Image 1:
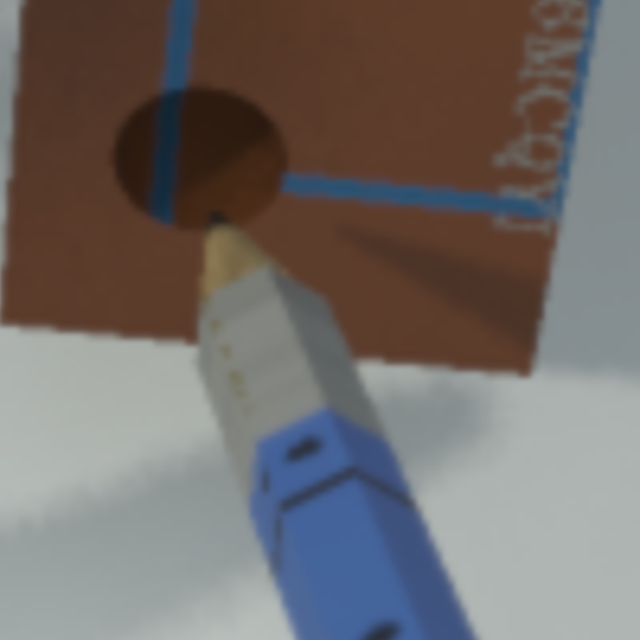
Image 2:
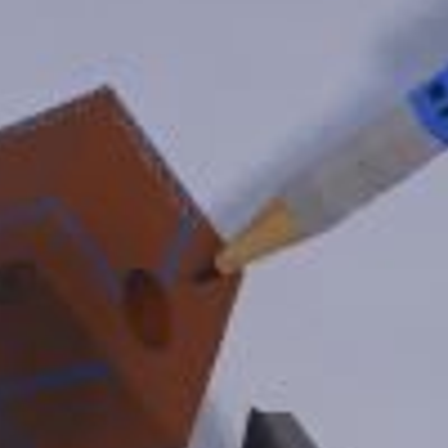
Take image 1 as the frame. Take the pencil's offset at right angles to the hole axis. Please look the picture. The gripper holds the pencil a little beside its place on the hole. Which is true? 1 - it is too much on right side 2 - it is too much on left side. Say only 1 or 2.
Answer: 1

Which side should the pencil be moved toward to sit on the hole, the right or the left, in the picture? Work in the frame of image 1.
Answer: left

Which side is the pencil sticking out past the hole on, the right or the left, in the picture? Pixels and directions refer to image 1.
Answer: right

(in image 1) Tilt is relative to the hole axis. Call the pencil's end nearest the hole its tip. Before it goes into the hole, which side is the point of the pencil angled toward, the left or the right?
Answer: It's angled toward the left.

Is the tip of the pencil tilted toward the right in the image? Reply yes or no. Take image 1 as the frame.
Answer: no

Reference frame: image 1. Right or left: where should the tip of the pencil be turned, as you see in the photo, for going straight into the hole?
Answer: right

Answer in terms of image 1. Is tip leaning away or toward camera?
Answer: away

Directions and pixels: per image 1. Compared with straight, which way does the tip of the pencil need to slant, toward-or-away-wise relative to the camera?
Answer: Toward the camera

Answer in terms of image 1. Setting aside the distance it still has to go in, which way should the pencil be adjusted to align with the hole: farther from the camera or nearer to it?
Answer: Farther

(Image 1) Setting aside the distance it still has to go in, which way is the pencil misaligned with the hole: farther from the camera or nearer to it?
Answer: Nearer

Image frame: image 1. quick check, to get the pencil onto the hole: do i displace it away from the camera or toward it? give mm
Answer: away from the camera, 1.2 mm
